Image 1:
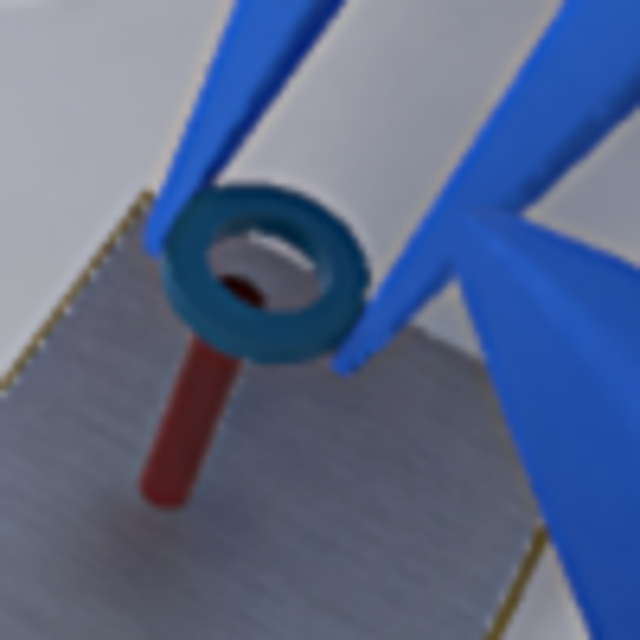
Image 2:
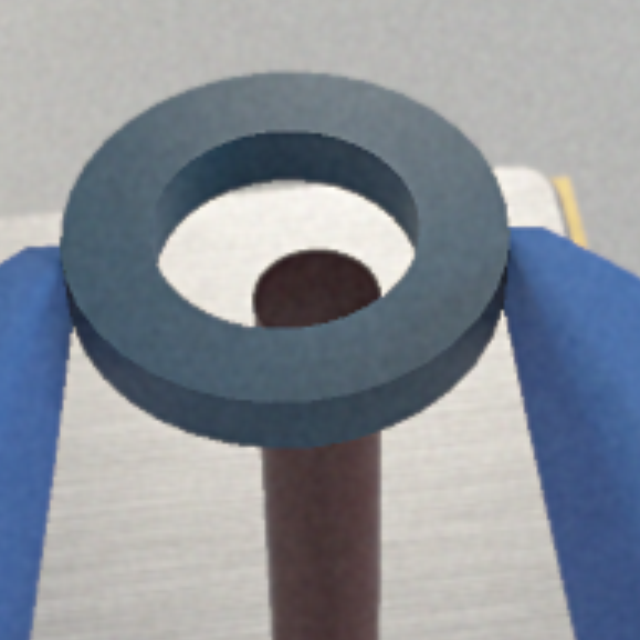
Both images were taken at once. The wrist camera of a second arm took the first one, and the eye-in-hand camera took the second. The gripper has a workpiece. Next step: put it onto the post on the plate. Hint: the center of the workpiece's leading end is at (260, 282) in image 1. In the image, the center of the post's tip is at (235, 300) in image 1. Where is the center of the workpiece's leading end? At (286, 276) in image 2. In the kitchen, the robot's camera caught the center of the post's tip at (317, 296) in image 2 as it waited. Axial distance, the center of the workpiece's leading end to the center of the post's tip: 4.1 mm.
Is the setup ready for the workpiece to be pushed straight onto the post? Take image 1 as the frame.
Yes. It's lined up and straight, so push it straight on.
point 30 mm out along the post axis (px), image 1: (287, 164)
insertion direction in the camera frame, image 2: [0.01, 0.69, 0.73]
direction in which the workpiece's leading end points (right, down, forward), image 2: [0.01, 0.69, 0.73]
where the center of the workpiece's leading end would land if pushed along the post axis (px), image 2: (288, 316)
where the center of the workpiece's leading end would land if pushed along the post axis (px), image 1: (253, 300)
